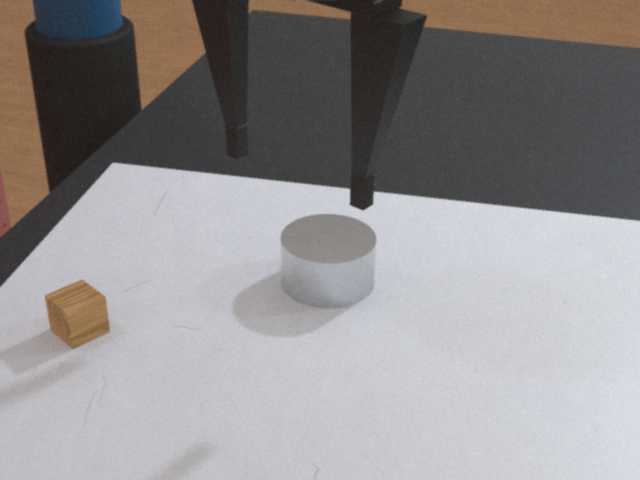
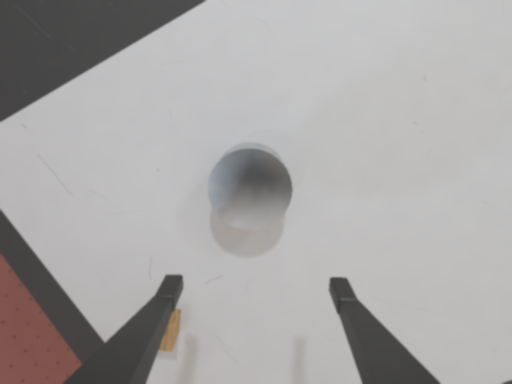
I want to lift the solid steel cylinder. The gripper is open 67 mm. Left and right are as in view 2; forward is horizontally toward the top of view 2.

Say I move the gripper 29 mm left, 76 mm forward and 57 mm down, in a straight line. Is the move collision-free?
Yes.

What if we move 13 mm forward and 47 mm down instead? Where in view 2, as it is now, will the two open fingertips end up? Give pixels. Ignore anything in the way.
(200, 218) and (313, 220)

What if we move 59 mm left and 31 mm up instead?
(3, 329) and (186, 332)

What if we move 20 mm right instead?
(226, 281) and (371, 284)

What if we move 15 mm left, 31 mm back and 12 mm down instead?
(164, 320) and (291, 322)

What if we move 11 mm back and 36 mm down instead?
(199, 263) and (314, 265)

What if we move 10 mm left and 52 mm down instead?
(187, 234) and (294, 236)

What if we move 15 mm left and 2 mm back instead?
(150, 284) and (295, 286)
